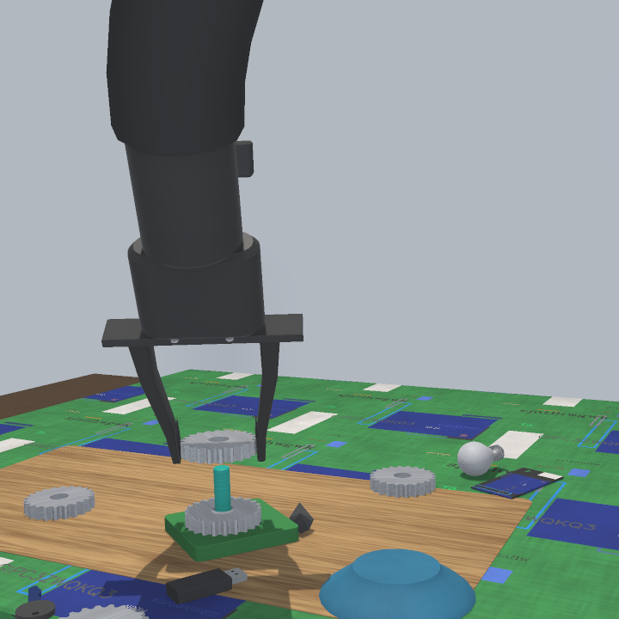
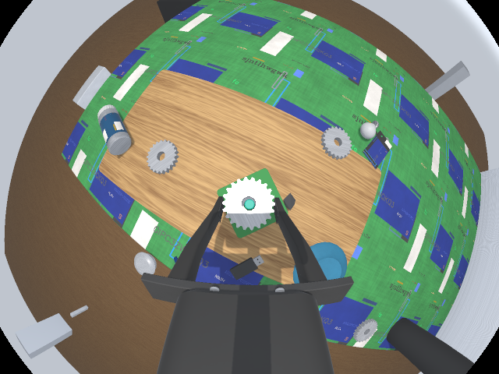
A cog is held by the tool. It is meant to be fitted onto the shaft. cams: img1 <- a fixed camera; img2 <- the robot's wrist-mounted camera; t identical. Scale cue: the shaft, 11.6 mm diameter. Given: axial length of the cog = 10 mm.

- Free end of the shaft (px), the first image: x=221, y=466
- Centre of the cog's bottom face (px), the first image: x=219, y=453
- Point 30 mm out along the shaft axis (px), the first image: x=219, y=425
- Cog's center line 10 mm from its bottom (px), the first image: x=218, y=439
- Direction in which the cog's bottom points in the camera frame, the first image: [0.03, 0.99, 0.10]
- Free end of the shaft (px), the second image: x=249, y=204
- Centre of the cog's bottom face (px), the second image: x=248, y=203
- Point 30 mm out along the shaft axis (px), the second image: x=249, y=203
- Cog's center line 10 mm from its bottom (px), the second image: x=248, y=203
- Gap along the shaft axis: 9.9 mm
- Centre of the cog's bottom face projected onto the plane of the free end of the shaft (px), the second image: x=248, y=204
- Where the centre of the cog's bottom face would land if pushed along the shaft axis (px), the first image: x=219, y=466

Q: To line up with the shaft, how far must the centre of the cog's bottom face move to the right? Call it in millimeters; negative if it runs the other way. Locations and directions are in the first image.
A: 1.0

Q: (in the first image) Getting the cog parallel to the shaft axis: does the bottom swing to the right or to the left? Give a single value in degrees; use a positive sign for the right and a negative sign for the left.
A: 0
